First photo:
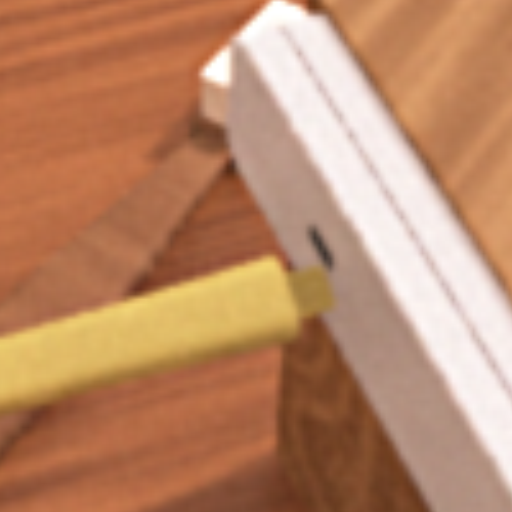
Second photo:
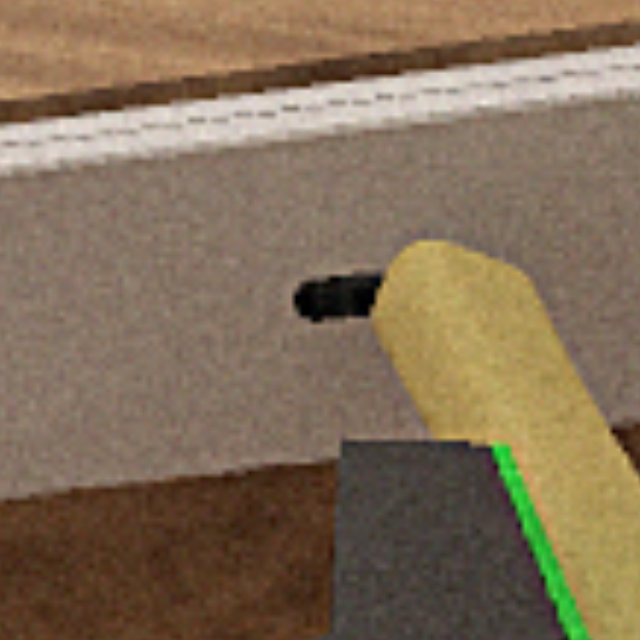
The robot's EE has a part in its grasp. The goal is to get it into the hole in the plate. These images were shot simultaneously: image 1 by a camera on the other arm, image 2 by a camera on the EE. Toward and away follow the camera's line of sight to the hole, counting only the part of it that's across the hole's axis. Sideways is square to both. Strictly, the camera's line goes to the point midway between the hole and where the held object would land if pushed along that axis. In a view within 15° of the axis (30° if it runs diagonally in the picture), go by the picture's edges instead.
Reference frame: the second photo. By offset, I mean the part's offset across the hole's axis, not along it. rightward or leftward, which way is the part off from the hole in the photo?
rightward
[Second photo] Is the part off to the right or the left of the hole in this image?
The right
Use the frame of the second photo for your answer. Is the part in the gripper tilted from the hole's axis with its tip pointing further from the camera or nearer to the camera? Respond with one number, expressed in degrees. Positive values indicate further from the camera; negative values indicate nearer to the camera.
3
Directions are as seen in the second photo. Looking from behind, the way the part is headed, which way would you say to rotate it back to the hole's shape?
Counterclockwise.
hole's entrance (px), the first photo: (321, 247)
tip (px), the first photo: (327, 286)
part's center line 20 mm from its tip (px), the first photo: (137, 339)
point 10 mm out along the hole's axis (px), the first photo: (229, 275)
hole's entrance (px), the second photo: (345, 297)
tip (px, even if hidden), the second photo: (442, 287)
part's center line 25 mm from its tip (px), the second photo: (514, 422)
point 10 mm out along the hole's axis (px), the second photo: (365, 355)
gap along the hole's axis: 1.6 mm
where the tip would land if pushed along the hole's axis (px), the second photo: (438, 278)
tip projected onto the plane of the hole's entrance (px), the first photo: (342, 282)
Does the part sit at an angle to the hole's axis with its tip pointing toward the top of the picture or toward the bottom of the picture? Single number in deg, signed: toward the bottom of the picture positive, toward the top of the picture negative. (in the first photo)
2
